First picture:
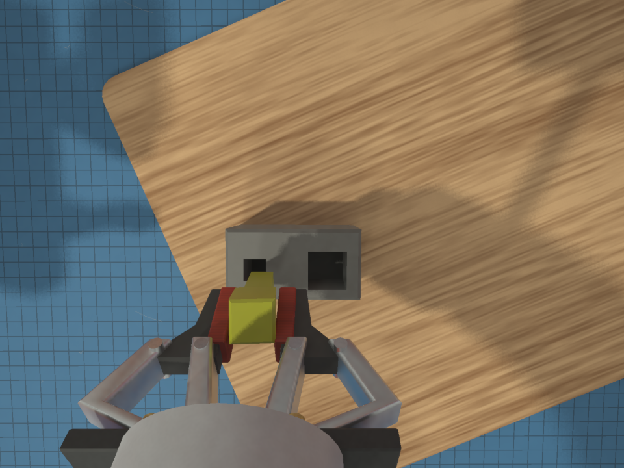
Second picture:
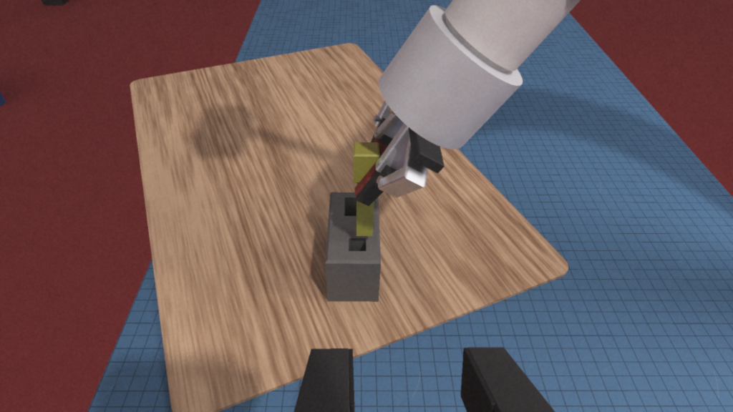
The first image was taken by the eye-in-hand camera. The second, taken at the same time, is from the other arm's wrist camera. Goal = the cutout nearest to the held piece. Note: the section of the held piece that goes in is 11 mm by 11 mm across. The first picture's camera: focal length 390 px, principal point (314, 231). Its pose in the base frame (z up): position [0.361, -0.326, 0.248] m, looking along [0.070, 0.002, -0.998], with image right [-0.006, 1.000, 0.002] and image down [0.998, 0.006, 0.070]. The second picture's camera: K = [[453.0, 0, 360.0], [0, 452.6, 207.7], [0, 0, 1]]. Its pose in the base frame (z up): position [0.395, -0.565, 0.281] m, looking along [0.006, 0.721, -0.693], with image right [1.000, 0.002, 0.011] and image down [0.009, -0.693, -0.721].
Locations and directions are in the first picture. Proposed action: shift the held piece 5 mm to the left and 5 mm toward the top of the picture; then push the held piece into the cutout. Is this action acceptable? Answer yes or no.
No. Tilt the held piece's tail end 5° to the left, pivoting on its tip. Then make that move, and slide it straight in.
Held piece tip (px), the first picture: (262, 282)
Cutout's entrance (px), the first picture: (254, 270)
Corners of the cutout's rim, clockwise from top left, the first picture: (243, 258), (266, 259), (266, 281), (243, 281)
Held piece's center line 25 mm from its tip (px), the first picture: (259, 294)
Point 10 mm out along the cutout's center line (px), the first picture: (251, 273)
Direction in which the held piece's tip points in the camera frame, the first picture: [-0.08, -0.07, 0.99]
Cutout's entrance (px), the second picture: (357, 244)
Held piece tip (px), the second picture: (364, 230)
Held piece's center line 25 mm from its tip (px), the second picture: (365, 202)
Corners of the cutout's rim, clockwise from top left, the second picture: (349, 238), (366, 238), (366, 251), (348, 251)
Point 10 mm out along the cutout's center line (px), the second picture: (357, 234)
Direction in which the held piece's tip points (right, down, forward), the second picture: [-0.01, 0.77, 0.63]
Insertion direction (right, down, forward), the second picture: [-0.01, 0.72, 0.69]
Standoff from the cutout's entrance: 9 mm
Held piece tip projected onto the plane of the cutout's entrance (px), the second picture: (364, 239)
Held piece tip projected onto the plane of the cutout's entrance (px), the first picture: (264, 279)
